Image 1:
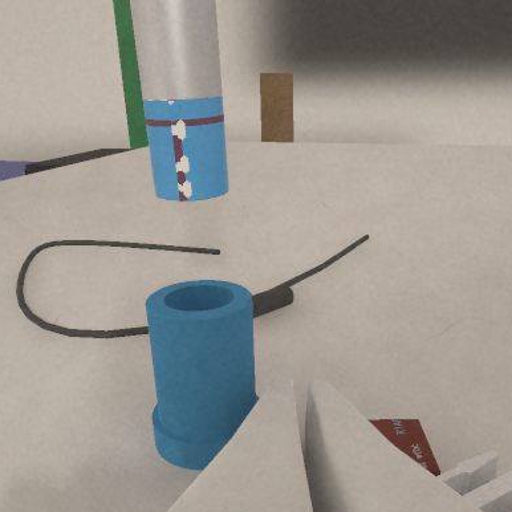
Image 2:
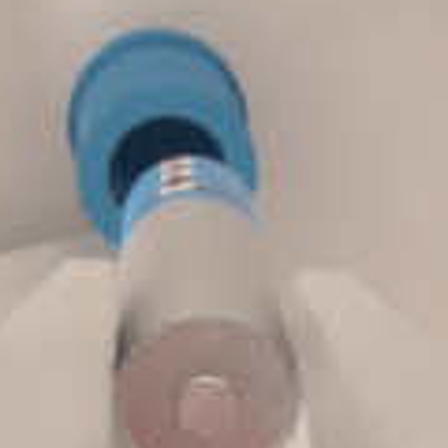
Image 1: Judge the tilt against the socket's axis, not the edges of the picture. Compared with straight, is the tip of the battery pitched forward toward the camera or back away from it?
The tip is pitched back away from the camera.
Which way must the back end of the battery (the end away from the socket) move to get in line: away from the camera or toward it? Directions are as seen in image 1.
Away from the camera
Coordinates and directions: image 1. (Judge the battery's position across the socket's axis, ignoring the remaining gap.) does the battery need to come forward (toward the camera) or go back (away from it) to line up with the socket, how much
forward, 1.7 mm
